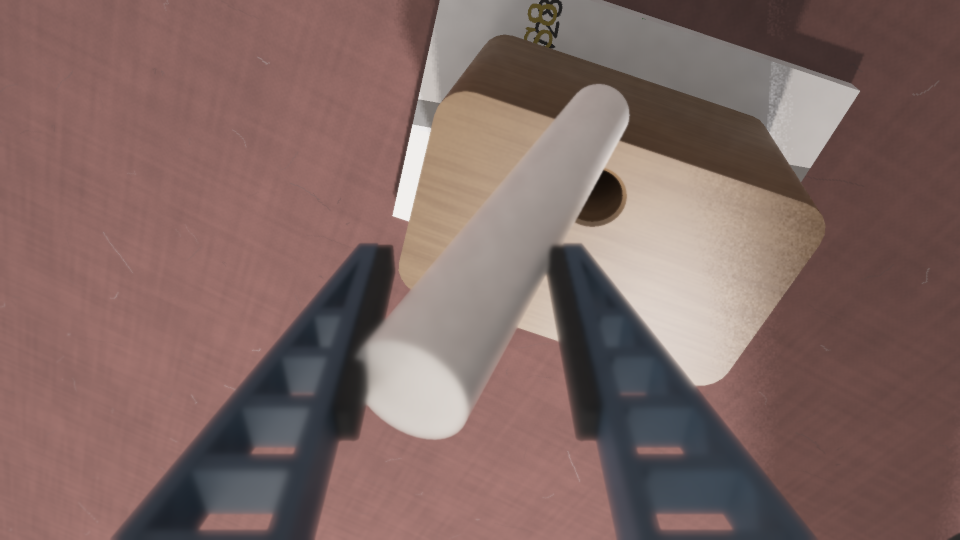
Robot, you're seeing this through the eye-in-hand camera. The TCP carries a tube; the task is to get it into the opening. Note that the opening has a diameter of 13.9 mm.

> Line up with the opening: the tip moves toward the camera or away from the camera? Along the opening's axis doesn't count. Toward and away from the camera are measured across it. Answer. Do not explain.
Away
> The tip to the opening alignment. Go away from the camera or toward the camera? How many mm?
20.6 mm away
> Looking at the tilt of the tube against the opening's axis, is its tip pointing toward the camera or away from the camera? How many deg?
0 degrees
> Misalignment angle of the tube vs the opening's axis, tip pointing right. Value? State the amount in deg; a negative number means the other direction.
12
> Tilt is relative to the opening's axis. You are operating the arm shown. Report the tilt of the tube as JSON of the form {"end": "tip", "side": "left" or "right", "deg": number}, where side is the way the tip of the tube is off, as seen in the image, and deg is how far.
{"end": "tip", "side": "right", "deg": 12}
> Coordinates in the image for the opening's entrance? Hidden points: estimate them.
x=592, y=197
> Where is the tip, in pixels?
x=599, y=113
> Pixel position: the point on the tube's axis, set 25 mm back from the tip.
x=570, y=156
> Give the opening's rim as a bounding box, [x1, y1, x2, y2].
[562, 169, 622, 223]
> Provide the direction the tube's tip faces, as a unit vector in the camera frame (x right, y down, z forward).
[0.37, -0.52, 0.77]
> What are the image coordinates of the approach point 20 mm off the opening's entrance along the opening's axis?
x=590, y=238
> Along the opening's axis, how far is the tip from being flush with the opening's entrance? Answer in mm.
1.3 mm
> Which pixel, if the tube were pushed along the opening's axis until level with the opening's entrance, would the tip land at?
x=599, y=111
